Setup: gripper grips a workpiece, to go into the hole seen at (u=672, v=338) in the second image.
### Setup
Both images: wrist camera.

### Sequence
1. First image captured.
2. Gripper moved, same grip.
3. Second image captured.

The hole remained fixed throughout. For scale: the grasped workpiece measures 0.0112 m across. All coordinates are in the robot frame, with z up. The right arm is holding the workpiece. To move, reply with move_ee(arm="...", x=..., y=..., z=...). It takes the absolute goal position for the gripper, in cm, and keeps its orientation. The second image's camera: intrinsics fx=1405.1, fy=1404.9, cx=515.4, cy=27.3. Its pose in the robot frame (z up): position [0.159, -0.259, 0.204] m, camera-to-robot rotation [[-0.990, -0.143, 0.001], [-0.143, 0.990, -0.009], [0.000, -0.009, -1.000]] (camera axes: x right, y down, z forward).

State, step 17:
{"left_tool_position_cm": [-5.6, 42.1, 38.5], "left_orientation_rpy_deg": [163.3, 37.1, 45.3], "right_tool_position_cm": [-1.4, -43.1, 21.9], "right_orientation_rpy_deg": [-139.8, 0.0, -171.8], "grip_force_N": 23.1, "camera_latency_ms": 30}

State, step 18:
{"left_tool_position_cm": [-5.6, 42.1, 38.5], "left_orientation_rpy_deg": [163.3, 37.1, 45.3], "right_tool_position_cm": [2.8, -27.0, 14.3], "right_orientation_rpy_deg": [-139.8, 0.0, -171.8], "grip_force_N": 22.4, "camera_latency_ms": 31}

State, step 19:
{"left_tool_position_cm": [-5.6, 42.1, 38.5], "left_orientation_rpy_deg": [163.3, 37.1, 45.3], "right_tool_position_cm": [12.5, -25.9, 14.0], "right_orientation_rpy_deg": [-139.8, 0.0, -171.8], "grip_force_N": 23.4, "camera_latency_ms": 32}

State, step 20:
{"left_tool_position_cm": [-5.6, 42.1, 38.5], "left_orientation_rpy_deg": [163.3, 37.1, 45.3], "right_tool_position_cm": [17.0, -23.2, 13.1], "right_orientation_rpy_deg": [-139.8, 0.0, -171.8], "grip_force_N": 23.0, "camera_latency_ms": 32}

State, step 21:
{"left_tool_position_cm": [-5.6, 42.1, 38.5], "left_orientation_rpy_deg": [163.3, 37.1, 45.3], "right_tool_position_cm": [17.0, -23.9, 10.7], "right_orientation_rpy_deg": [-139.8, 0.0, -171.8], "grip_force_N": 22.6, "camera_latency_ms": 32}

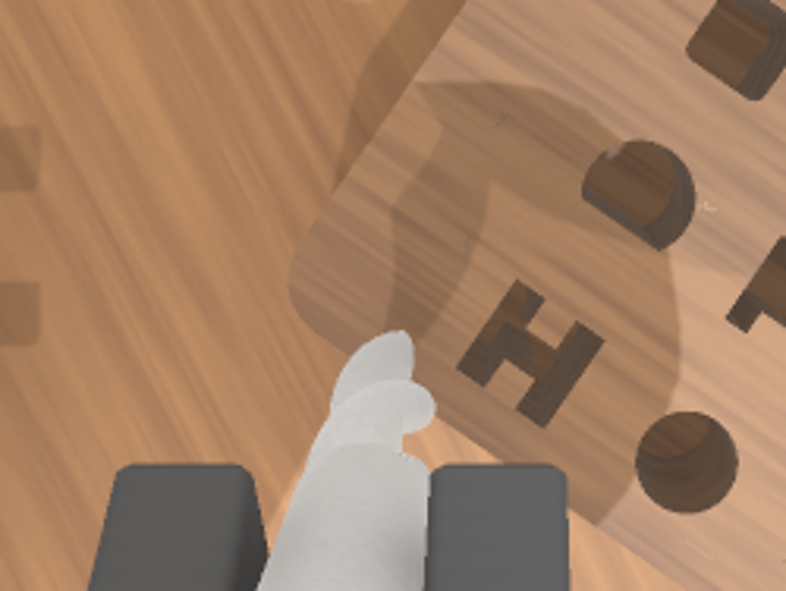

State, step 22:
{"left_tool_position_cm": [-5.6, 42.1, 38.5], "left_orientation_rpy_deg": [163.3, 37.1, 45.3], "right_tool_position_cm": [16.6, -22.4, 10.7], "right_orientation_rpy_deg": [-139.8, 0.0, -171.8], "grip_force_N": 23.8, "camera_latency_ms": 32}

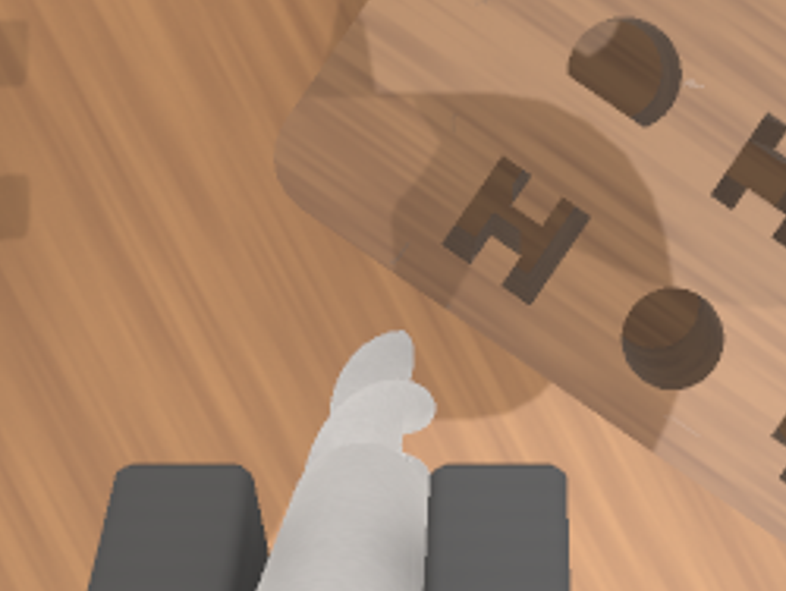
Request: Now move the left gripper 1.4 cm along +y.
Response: move_ee(arm="left", x=-5.6, y=43.5, z=38.5)
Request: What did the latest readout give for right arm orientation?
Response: [-139.8, 0.0, -171.8]
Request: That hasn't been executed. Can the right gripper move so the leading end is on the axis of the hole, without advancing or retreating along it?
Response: move_ee(arm="right", x=13.2, y=-23.2, z=10.7)
